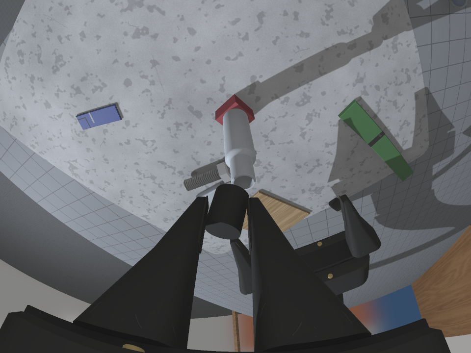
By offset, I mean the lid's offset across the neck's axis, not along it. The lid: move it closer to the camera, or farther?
Farther
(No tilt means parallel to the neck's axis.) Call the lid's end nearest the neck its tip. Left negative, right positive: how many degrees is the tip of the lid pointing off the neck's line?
16.9°
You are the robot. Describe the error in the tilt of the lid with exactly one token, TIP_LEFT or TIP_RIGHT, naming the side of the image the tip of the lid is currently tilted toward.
TIP_RIGHT
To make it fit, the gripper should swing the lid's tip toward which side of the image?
Left
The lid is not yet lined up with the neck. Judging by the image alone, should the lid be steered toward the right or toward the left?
Toward the right
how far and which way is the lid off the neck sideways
6.6 mm left
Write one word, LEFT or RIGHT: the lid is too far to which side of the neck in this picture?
LEFT
